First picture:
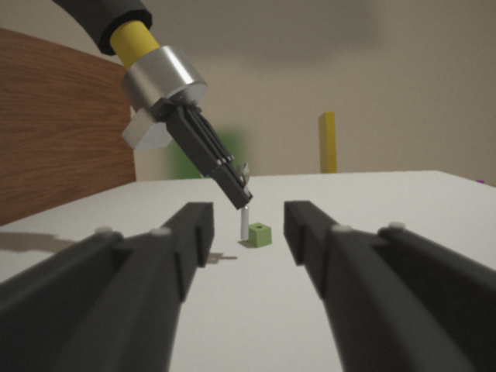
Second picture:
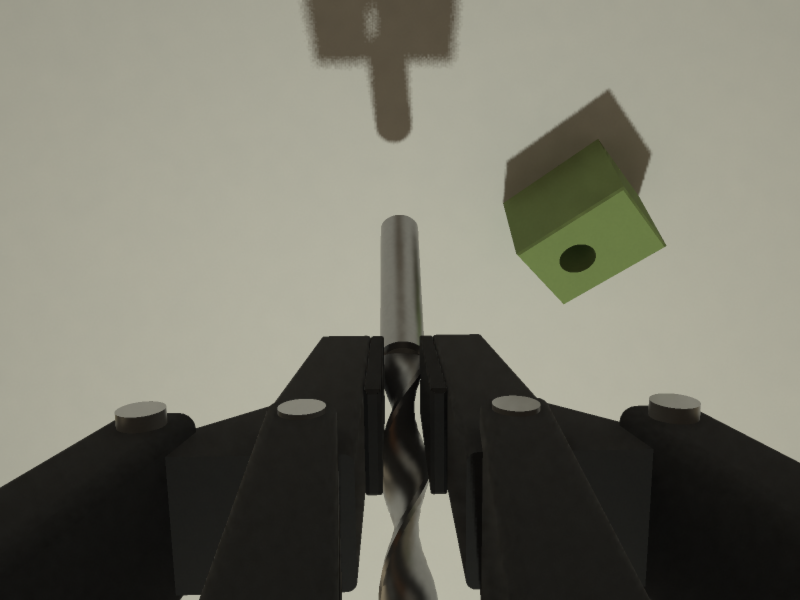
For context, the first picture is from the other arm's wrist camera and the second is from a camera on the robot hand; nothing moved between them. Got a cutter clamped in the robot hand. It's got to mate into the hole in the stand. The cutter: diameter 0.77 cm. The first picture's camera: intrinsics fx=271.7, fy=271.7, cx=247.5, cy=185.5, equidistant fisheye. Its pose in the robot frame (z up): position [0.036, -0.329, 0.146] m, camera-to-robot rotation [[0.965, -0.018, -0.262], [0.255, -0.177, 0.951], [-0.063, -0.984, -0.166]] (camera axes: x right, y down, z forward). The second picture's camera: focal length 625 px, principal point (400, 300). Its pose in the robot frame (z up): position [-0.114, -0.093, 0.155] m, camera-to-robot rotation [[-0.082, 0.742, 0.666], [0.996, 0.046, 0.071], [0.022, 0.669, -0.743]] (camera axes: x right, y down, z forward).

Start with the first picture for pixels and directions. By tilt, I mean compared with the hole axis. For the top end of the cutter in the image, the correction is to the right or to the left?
left
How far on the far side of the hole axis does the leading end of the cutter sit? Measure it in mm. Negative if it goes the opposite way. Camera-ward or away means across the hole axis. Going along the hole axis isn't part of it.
-36.7
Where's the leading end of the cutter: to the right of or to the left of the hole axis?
left
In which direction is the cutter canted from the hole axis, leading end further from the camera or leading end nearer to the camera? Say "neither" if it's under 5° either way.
neither
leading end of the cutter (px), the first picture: (244, 239)
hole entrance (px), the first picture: (259, 227)
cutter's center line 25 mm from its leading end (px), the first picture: (244, 215)
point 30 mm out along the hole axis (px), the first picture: (257, 201)
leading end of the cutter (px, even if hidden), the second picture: (399, 226)
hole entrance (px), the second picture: (577, 258)
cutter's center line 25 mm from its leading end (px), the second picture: (401, 317)
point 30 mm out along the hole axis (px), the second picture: (615, 360)
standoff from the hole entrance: 0.4 mm
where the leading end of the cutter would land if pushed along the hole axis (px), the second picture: (399, 225)
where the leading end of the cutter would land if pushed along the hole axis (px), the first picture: (244, 239)
